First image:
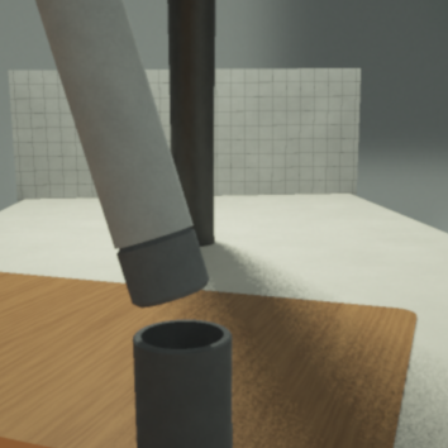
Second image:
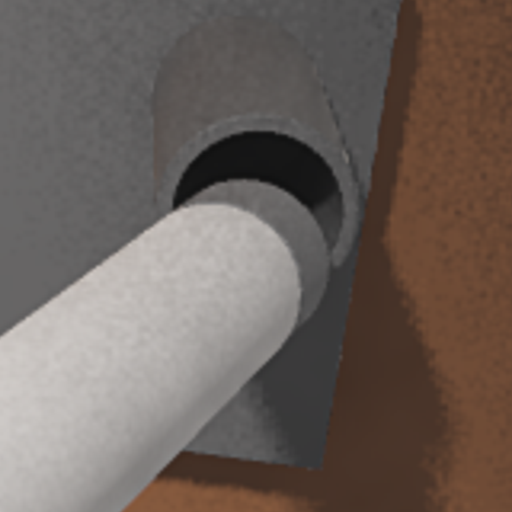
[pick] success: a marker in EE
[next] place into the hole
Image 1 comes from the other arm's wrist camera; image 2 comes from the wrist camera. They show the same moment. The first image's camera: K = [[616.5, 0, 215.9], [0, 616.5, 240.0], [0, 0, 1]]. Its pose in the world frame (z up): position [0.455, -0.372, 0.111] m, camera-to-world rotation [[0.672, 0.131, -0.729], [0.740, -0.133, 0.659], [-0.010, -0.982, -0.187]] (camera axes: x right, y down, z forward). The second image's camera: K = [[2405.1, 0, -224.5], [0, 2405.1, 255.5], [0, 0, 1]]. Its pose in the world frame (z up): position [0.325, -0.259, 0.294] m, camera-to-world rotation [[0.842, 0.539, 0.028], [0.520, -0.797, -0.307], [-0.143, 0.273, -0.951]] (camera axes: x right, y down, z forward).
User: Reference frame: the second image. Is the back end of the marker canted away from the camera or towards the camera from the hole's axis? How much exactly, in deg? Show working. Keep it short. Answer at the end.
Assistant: Leading end at (249, 258)
50 mm back along its center line: (69, 414)
If it were straight, that would be at (279, 450)
The difference has a component of 56.1 px towards the camera
At about 13.11 px/mm, that's 56.1 / 13.11 = 4.3 mm
Its back end leans asin(4.3 / 50) = 5° that way, so its leading end points away from the camera
Answer: towards, 5°
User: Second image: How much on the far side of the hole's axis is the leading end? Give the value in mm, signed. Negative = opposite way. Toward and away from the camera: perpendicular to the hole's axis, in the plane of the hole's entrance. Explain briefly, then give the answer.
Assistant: The second image: leading end at (249, 258), hole at (257, 212)
The first image: leading end at (172, 295), hole at (182, 334)
Let g be the gap along the axis, d the offset away from the second image's camera, and s the offset to the right in the second image
s ≈ -1.4 mm
In the second image it looks 4.0 mm out along the axis: 0.26 g + 0.97 d + 0.01 s = 4.0
In the first image it looks 7.1 mm out along the axis: 0.94 g - 0.33 d - 0.04 s = 7.1
Solving: g = 8.2 mm, d = 1.9 mm
Answer: 1.9
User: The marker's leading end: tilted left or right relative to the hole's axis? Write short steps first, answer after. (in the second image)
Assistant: Leading end at (249, 258)
50 mm back along its center line: (69, 414)
If it were straight, that would be at (279, 450)
The difference has a component of 201.8 px left
At about 14.01 px/mm, that's 201.8 / 14.01 = 14.4 mm
Its back end leans asin(14.4 / 50) = 17° that way, so its leading end points right
Answer: right
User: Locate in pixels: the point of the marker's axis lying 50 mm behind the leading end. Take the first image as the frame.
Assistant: (89, 32)
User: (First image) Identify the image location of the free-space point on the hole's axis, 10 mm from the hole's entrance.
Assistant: (181, 283)
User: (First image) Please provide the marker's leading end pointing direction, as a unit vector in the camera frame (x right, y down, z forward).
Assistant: [0.29, 0.95, 0.07]
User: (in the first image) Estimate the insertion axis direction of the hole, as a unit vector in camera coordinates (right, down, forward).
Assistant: [0.01, 0.98, 0.19]
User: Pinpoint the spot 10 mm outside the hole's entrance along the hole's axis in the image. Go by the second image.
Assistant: (262, 241)
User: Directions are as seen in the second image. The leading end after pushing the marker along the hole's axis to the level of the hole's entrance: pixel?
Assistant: (245, 234)
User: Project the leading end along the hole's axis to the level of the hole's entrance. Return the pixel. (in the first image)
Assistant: (173, 337)
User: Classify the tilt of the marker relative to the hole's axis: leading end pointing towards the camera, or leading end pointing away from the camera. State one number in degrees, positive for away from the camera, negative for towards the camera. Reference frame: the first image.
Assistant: -7
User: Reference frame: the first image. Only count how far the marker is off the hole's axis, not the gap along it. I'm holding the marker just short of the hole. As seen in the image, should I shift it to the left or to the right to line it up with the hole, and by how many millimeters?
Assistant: To the right, 1.7 mm
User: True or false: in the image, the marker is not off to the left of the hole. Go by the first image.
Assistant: False
